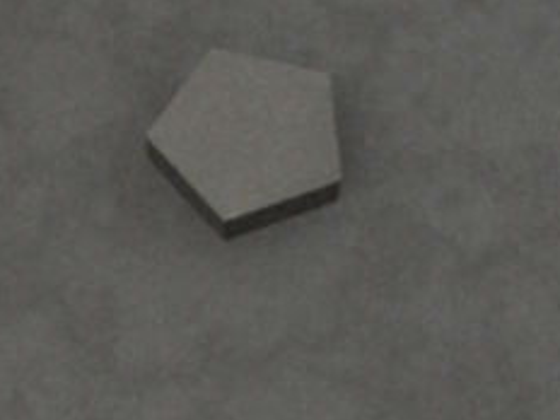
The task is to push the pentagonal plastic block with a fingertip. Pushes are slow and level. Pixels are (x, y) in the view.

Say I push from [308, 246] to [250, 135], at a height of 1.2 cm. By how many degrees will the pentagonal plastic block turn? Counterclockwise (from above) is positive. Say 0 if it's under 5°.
0
